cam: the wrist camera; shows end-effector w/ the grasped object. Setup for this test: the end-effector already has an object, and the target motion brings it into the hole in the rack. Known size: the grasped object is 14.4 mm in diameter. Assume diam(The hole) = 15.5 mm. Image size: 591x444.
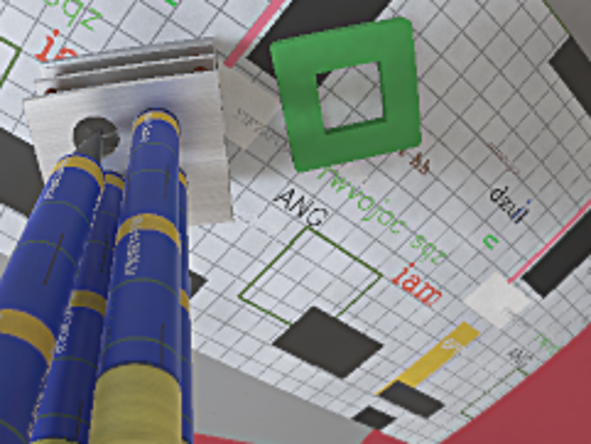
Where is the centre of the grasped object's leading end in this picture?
(98, 129)
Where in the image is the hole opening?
(95, 138)
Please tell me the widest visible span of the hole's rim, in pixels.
48 px
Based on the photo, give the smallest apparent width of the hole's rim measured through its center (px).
43 px
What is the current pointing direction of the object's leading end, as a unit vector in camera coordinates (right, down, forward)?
[0.04, -0.54, 0.84]
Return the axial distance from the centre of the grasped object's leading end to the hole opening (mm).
4 mm
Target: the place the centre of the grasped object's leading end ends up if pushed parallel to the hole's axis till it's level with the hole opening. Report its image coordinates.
(100, 124)
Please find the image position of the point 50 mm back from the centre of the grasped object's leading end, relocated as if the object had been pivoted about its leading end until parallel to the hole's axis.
(74, 217)
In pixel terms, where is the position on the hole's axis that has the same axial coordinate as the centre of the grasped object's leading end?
(94, 143)
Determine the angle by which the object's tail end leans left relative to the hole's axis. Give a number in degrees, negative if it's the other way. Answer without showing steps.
3
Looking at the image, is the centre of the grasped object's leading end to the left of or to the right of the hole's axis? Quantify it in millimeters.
0 mm
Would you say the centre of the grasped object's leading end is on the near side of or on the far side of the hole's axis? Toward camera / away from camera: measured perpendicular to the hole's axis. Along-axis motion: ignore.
Near side
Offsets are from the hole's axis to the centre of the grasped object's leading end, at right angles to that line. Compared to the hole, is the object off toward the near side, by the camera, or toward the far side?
Toward the near side, 5 mm.
